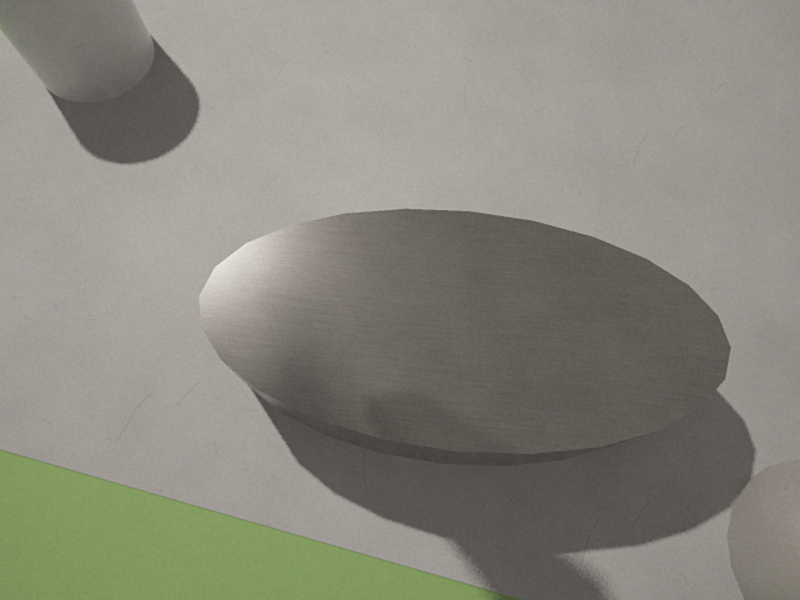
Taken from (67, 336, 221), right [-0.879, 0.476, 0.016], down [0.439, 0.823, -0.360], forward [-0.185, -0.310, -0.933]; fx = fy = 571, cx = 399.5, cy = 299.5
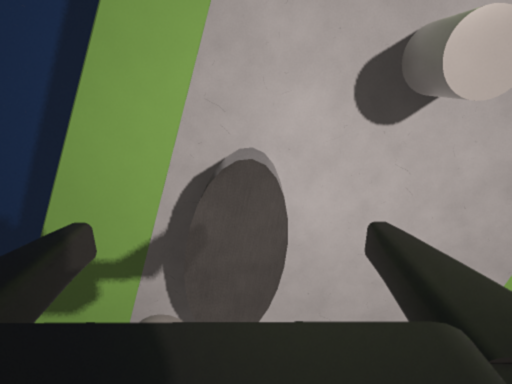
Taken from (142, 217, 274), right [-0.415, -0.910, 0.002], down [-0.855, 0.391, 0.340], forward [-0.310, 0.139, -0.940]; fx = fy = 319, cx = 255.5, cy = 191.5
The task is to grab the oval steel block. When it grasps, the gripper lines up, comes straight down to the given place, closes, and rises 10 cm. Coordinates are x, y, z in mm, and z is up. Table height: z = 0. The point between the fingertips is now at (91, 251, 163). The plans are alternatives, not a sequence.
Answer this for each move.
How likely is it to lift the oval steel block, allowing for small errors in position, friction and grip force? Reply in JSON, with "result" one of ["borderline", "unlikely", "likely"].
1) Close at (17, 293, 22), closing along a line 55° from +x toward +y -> {"result": "borderline"}
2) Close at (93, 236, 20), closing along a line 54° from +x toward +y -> {"result": "unlikely"}
